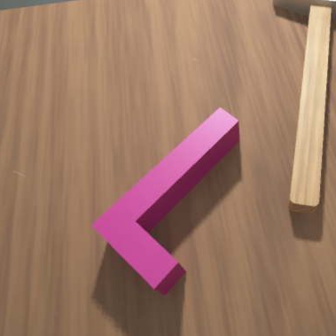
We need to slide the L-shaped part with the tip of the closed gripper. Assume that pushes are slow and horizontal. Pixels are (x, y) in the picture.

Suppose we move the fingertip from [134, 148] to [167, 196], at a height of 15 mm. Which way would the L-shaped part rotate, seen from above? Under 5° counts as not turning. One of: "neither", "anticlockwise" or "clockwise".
neither
